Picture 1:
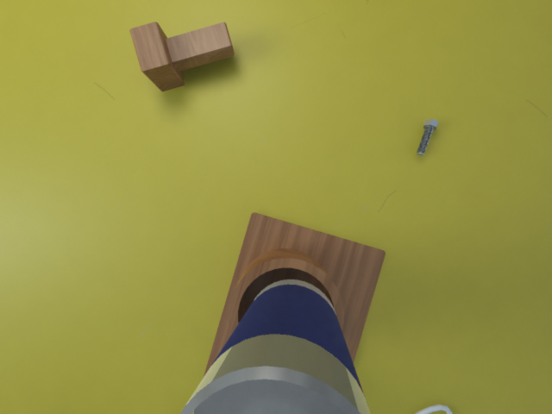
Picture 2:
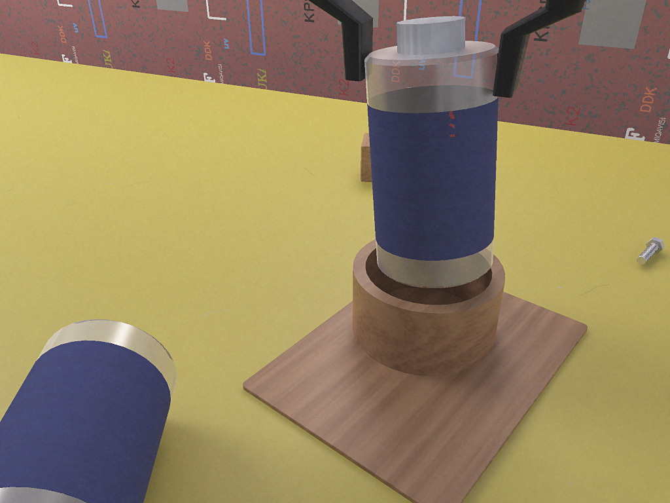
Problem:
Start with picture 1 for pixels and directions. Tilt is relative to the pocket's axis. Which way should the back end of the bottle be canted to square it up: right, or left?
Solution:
It should be canted right.
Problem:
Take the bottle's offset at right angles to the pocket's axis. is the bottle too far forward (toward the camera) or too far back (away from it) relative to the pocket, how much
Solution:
too far back, 3.0 mm
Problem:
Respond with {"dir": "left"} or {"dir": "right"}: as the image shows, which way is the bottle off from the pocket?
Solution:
{"dir": "right"}
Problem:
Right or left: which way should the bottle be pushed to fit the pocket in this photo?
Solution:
It should be pushed to the left.
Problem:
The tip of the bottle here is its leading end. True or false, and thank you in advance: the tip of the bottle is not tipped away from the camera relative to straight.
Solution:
False
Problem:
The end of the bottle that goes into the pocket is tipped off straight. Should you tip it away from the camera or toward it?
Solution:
toward
